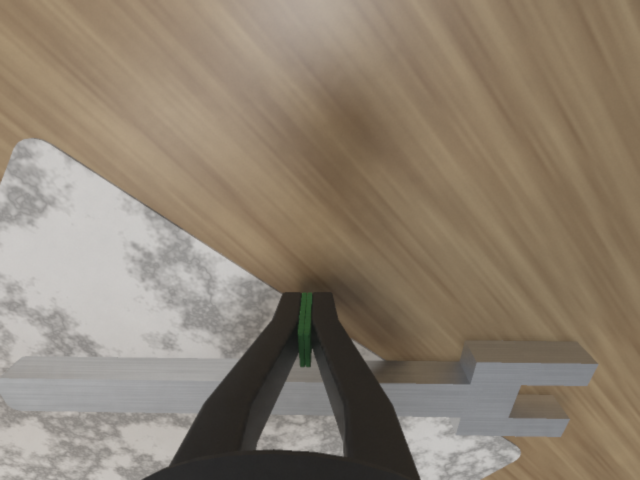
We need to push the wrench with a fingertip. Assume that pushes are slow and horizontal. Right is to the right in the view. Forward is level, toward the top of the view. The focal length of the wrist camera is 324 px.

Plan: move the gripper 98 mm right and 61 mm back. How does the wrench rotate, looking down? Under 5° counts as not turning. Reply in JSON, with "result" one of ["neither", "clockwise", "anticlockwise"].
{"result": "clockwise"}

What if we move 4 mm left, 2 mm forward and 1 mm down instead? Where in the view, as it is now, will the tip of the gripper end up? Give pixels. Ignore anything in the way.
(299, 302)
